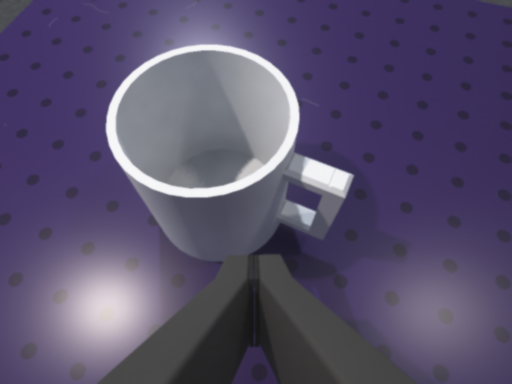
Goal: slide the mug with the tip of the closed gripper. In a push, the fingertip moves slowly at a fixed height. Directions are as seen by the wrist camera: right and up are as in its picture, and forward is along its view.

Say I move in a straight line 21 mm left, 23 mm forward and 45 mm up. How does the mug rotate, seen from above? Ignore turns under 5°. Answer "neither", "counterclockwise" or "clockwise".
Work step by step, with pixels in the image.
The push goes from (253, 285) to (206, 167).
In the image, it goes mostly up.
The center of mass is at (225, 175). Projected to the push's height, it's at (219, 136).
The push's line passes left of the center of mass.
Pushing up, left of the center of mass, turns it clockwise.
Answer: clockwise

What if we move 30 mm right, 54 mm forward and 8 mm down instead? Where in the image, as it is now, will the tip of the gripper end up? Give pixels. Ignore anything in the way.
(311, 272)

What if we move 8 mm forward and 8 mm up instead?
(254, 258)

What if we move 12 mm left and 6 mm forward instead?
(223, 281)

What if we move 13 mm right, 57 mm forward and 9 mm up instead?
(279, 240)
